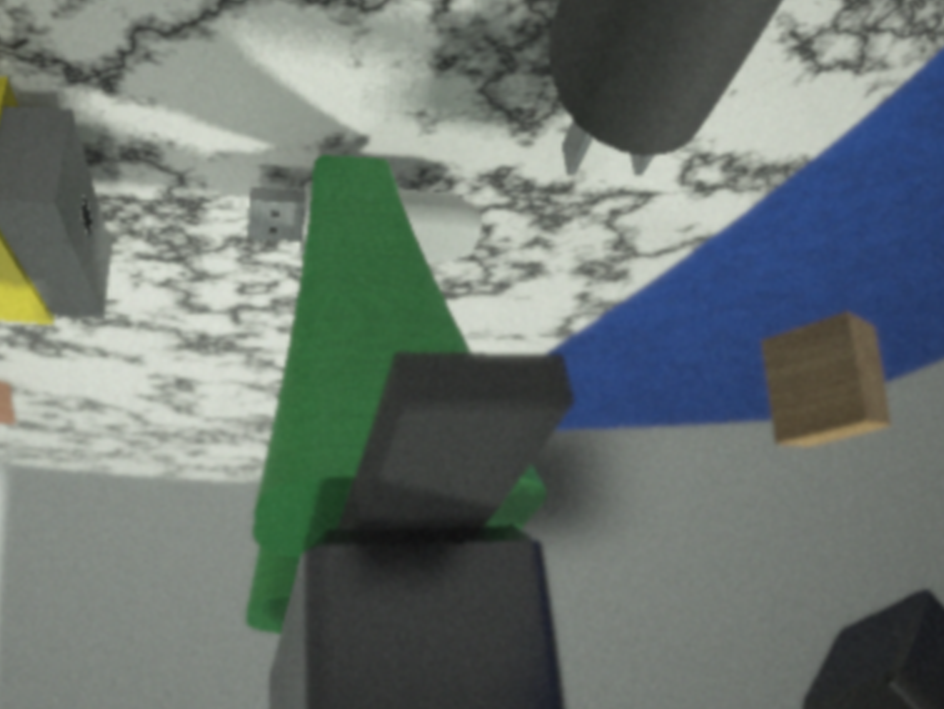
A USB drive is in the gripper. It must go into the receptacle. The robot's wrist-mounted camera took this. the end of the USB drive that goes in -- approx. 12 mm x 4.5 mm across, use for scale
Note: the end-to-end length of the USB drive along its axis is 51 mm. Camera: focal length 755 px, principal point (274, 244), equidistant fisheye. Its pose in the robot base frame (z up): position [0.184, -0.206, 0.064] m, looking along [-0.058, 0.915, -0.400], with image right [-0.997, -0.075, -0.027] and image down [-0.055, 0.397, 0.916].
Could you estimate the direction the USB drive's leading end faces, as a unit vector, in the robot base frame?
[1.00, 0.01, -0.03]

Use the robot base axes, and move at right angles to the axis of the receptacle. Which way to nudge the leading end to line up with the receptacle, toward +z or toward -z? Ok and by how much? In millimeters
+z, 3.1 mm

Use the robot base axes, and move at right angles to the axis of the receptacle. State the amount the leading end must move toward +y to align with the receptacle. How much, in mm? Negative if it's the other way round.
0.5

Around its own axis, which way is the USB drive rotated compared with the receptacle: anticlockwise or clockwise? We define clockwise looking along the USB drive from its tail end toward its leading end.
Clockwise

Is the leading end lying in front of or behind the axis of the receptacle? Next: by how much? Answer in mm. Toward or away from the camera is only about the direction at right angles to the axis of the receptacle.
Can't tell exactly from this view: probably between 6.0 mm in front and 6.0 mm behind. A closer look or another angle would help.

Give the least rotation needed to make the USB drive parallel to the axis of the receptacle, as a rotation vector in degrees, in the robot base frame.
[0, -2, 0]

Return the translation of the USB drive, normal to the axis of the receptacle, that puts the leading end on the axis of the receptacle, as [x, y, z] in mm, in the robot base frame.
[0.0, 0.5, 3.1]
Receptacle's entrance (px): (86, 217)
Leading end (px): (248, 212)
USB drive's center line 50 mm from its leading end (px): (468, 230)
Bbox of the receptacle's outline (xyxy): [81, 195, 92, 238]
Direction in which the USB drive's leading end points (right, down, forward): [-1.00, -0.08, -0.04]
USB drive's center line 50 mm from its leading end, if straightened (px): (467, 226)
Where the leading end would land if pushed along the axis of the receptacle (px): (88, 204)
